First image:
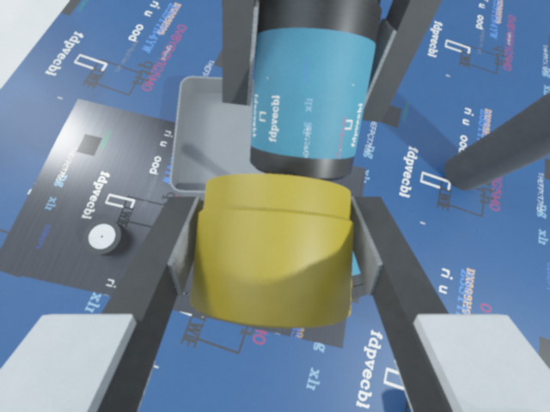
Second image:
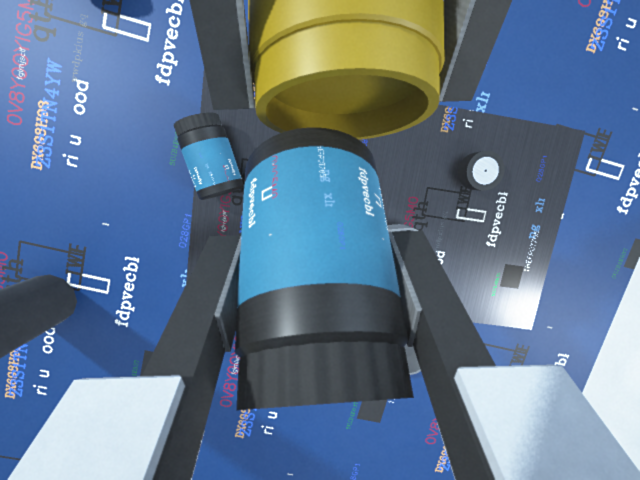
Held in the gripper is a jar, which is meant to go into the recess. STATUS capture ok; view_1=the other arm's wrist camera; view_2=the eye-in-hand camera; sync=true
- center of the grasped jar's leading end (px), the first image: [299, 168]
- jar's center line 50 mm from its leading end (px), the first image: [313, 52]
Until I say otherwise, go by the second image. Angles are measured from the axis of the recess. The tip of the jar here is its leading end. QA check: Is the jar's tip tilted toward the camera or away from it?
The tip is tilted 28° away from the camera.
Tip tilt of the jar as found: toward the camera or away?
As found, the tip is tilted 28° away from the camera.
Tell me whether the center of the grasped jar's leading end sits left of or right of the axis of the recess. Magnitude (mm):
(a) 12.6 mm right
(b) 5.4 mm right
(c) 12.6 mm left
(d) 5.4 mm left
c
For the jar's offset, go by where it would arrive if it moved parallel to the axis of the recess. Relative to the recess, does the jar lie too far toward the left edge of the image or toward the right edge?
It lies too far toward the left edge.
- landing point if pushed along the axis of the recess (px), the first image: [297, 199]
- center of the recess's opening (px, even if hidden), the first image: [278, 191]
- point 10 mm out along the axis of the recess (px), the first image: [279, 167]
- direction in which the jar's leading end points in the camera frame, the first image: [-0.08, 0.93, 0.36]
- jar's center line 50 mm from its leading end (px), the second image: [319, 300]
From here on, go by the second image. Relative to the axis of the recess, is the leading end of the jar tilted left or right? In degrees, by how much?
left, 3 deg
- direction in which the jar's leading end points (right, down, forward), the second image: [-0.06, -0.89, 0.46]
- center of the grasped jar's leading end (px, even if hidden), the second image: [310, 173]
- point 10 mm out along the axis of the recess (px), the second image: [346, 145]
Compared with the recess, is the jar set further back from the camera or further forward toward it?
Further back
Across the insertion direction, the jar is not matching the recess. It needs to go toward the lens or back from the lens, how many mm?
Toward the lens, 16.6 mm.
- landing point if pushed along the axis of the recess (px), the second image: [310, 132]
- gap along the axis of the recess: 15.6 mm
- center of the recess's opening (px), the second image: [345, 114]
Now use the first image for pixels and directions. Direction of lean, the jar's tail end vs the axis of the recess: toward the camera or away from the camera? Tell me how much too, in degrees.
toward, 28 deg
